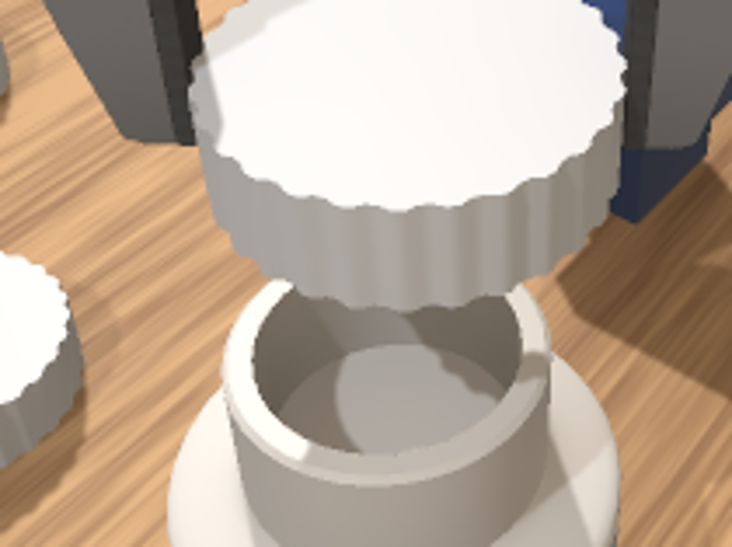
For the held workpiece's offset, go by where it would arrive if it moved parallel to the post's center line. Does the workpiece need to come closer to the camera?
Yes.
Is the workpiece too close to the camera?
No.
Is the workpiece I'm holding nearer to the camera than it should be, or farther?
It's farther than it should be.
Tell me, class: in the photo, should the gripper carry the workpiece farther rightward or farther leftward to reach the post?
It should carry it farther leftward.
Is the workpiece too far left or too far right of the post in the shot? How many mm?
Right, 4.4 mm
